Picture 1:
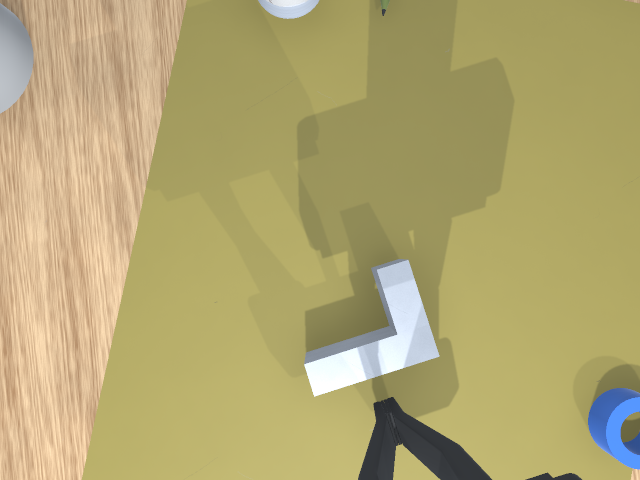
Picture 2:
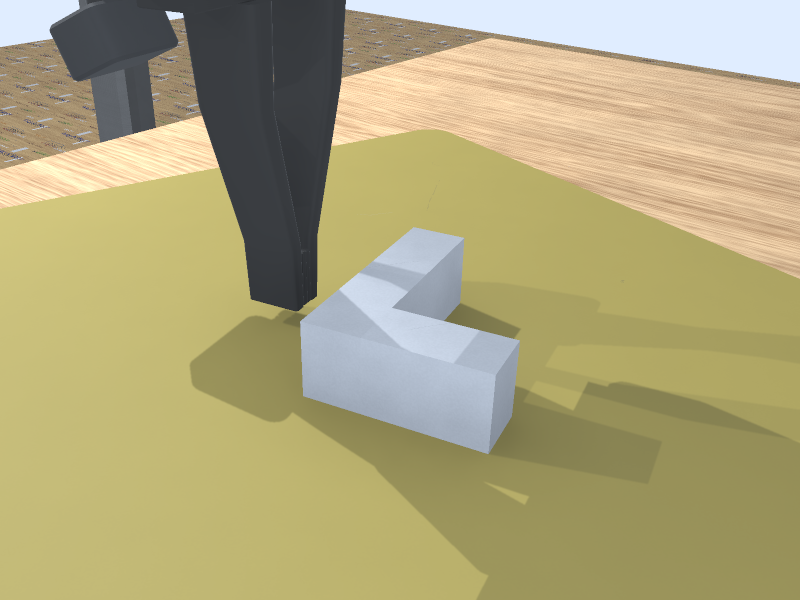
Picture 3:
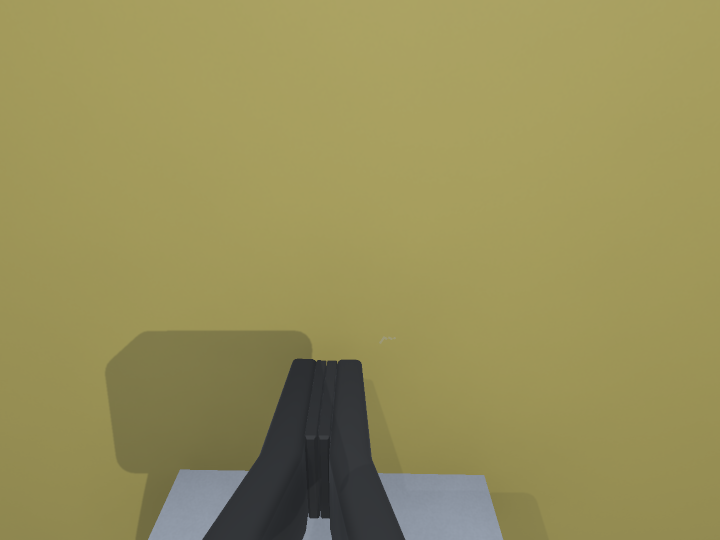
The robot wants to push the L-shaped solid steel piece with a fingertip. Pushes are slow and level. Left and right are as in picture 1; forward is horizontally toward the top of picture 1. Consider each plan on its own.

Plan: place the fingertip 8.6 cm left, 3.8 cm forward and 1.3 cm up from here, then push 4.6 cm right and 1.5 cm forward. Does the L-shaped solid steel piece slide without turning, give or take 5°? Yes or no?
Yes

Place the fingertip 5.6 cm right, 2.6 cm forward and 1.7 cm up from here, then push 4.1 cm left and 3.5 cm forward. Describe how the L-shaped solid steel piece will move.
It slides, and turns counterclockwise by about 25° (seen from above).

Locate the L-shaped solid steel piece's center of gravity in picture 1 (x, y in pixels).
(379, 333)

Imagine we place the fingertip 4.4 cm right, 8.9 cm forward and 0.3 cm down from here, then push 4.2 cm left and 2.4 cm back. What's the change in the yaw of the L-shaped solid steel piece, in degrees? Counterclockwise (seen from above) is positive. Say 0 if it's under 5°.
0

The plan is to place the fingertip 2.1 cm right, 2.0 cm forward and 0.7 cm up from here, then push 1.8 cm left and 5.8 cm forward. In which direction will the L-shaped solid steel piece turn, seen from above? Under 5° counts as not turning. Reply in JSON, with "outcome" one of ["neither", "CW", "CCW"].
{"outcome": "CCW"}

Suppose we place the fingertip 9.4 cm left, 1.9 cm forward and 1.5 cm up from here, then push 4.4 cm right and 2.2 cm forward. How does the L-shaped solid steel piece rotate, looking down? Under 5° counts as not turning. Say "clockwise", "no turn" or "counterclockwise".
no turn
